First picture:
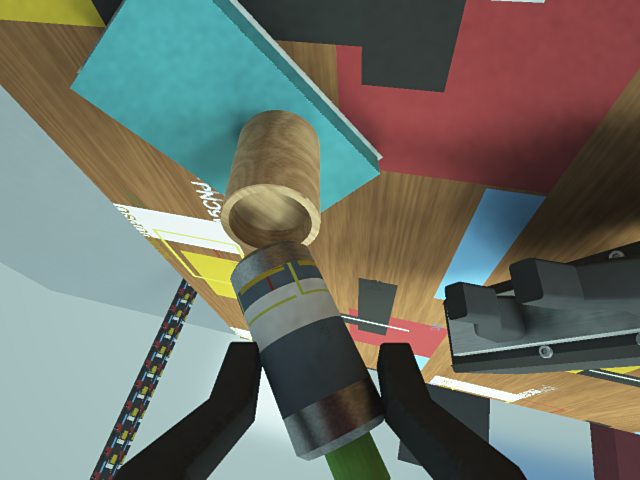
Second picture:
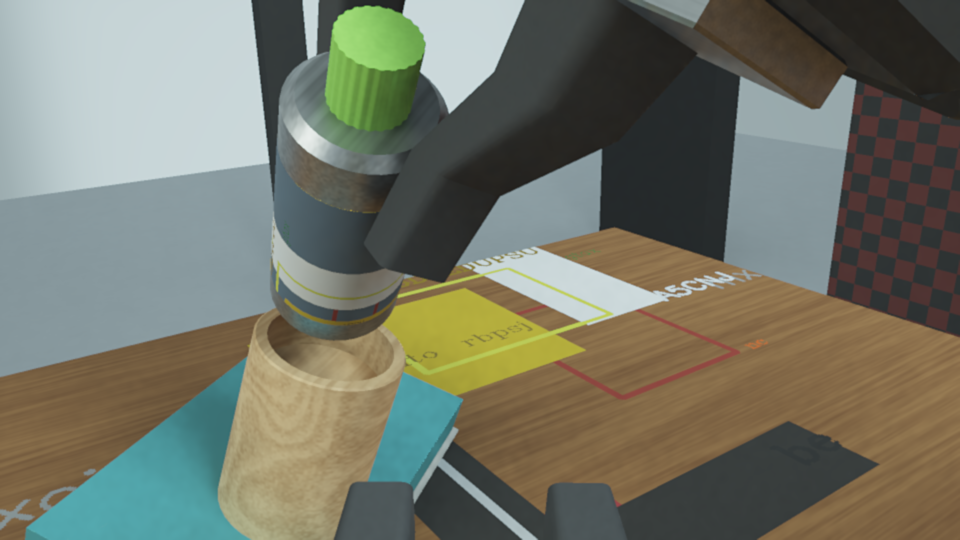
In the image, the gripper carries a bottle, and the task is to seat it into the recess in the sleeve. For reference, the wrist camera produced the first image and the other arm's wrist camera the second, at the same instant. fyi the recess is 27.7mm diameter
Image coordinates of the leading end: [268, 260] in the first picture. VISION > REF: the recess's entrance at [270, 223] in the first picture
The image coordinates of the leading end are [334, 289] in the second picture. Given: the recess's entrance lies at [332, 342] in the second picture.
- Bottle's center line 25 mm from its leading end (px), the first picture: [299, 333]
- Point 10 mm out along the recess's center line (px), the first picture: [267, 246]
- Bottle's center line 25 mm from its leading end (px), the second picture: [347, 218]
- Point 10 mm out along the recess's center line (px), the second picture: [342, 303]
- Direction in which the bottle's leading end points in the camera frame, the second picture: [-0.24, 0.54, 0.80]
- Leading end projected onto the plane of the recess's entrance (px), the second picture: [319, 343]
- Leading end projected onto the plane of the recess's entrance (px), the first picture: [271, 229]
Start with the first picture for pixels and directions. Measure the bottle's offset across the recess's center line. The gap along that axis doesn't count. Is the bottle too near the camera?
No
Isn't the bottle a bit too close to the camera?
No
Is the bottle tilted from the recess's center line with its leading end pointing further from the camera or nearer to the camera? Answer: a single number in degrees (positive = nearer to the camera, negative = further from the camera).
+13
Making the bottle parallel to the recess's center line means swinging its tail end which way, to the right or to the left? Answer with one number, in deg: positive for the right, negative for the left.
-27
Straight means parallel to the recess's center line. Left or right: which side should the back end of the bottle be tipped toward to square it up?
Left
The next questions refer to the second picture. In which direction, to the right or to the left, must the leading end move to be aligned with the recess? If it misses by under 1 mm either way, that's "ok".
Right
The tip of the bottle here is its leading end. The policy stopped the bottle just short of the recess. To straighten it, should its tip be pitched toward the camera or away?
Its tip should be pitched toward the camera.
